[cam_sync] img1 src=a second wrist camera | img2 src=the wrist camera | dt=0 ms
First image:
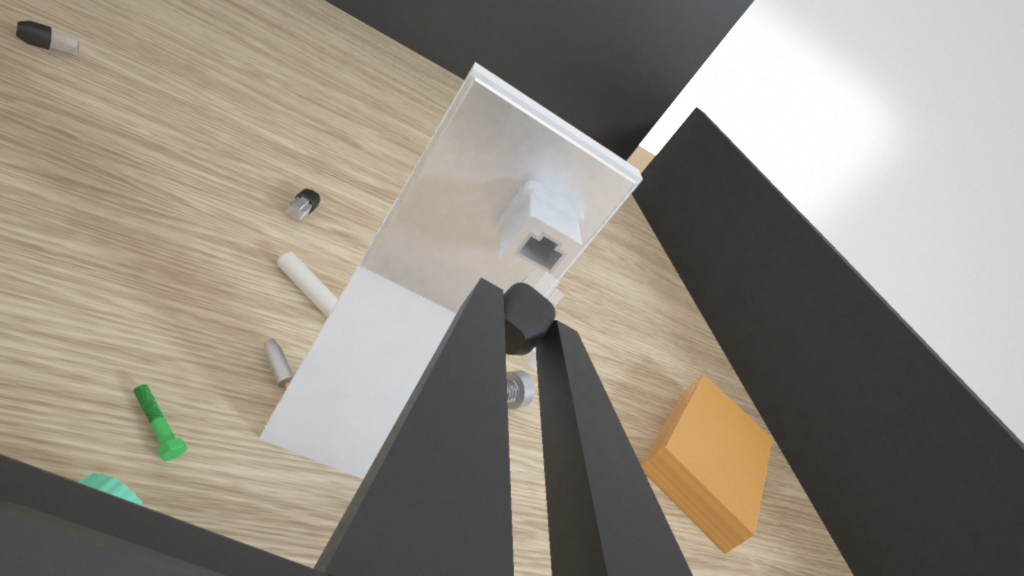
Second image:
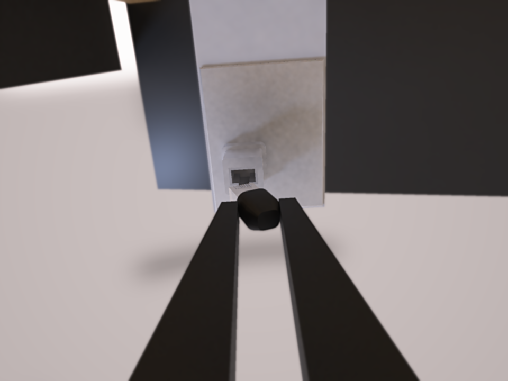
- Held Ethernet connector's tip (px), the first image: (542, 289)
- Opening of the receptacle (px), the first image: (540, 253)
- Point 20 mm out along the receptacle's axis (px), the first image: (542, 289)
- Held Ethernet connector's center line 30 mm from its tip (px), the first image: (508, 333)
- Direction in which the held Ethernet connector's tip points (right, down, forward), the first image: [0.32, -0.35, 0.88]
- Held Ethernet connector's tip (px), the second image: (241, 191)
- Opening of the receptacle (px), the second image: (243, 176)
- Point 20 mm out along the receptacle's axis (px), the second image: (241, 190)
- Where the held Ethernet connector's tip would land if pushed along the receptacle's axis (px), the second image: (243, 176)
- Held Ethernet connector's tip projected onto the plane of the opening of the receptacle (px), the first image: (540, 253)

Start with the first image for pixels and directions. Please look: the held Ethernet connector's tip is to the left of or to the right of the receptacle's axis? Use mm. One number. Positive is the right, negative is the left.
0.1

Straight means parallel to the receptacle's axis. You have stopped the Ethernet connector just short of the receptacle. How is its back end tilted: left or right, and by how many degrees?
Left, 17°

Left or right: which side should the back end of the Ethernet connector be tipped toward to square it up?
Right

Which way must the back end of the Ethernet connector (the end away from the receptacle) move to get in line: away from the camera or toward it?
Away from the camera
